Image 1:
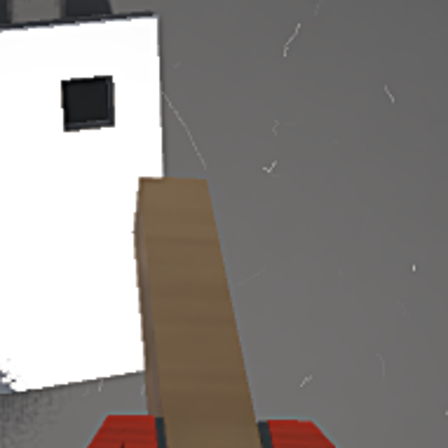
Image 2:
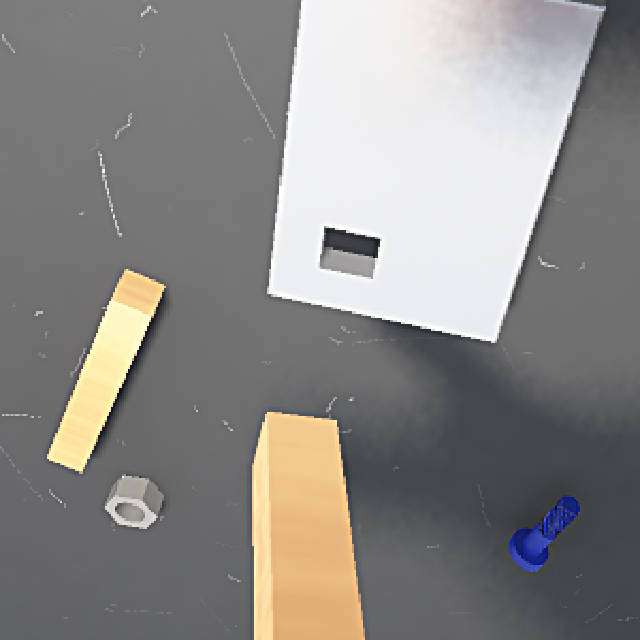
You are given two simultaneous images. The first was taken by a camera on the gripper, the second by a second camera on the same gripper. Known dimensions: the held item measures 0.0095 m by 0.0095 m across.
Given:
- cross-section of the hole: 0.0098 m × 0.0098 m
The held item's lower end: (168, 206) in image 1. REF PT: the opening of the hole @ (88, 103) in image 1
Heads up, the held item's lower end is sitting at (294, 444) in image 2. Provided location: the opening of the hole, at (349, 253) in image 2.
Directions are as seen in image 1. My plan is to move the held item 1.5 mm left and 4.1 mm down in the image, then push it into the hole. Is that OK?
No. That move goes the wrong way. Tilt the held item's tail end 12° right and 14° up in the image, pivoting on its leading end. Twist it 6° counterclockwise, as seen from its tail end. Move the held item 1.5 mm left and 4.1 mm up in the image. Then slide it straight in.
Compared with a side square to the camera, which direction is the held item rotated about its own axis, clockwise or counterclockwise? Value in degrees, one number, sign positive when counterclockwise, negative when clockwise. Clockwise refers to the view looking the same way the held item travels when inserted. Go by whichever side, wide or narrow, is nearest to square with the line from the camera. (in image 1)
-13
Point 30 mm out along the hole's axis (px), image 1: (133, 152)
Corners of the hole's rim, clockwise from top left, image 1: (59, 79), (114, 73), (116, 127), (63, 133)
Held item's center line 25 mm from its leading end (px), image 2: (304, 600)
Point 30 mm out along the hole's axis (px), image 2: (317, 389)
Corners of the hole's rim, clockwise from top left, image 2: (324, 226), (381, 238), (372, 279), (318, 267)
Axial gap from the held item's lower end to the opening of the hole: 43.2 mm
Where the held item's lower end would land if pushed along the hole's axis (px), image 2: (344, 234)
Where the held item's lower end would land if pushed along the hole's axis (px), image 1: (96, 125)
